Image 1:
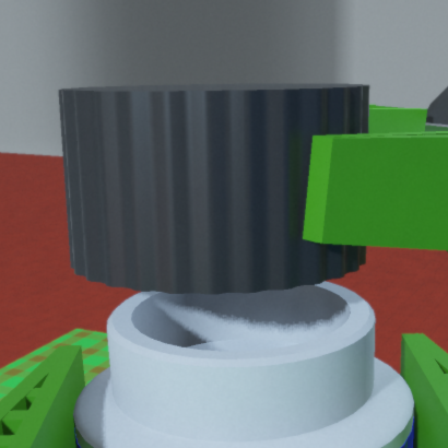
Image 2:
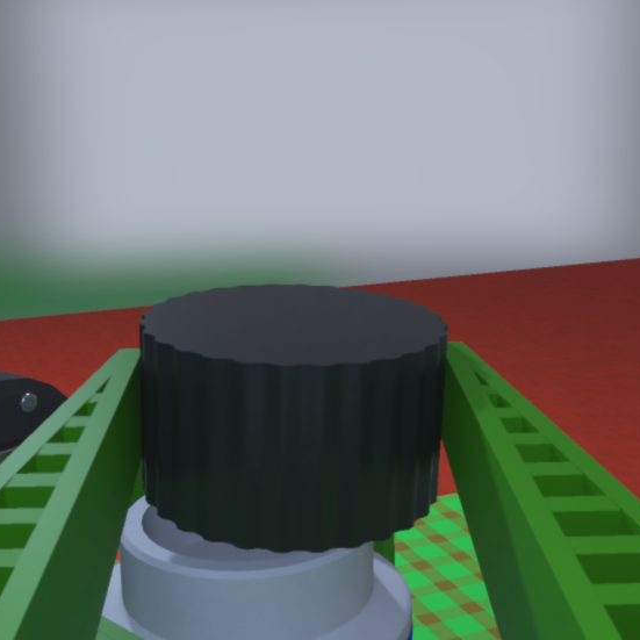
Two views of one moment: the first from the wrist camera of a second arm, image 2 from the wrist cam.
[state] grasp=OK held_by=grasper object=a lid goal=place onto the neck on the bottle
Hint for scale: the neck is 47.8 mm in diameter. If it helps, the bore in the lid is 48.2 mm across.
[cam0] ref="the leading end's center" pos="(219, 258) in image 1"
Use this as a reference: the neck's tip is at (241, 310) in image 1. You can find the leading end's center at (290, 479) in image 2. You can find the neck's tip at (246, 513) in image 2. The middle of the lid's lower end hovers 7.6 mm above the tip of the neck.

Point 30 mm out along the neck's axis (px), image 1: (235, 142)
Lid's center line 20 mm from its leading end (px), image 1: (216, 148)
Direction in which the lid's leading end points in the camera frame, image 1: [0.01, 0.96, 0.26]
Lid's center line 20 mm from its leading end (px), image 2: (292, 376)
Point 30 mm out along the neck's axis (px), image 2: (241, 359)
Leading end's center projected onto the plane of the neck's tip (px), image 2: (291, 518)
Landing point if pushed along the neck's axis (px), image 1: (221, 297)
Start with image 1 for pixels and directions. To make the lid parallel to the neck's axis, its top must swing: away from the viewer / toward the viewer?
Toward
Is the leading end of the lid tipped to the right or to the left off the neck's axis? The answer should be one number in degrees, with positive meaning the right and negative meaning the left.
-1
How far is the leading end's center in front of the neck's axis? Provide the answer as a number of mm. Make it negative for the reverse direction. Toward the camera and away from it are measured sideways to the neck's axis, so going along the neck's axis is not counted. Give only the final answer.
-8.0
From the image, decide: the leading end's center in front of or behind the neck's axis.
Behind
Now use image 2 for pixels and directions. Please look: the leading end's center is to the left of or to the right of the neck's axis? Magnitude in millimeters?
8.3 mm right
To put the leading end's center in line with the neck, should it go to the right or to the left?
Left
